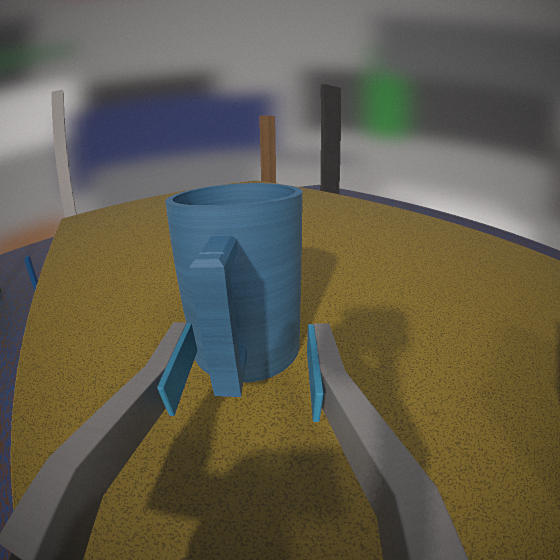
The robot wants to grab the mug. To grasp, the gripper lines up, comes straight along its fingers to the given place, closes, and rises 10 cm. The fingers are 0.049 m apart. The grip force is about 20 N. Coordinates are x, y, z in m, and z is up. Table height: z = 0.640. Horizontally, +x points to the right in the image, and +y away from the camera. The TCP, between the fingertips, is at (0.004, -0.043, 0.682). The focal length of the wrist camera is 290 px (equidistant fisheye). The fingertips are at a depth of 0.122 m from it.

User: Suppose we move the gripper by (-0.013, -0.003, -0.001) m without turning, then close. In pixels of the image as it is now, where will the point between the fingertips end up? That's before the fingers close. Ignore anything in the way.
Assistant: (219, 345)

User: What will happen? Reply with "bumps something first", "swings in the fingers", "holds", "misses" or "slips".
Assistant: holds

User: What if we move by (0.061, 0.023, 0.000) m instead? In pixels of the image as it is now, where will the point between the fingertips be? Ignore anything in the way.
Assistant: (373, 306)

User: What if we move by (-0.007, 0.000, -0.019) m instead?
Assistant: (237, 370)

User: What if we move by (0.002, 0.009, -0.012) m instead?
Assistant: (258, 346)

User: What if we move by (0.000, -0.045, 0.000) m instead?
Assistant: (238, 425)
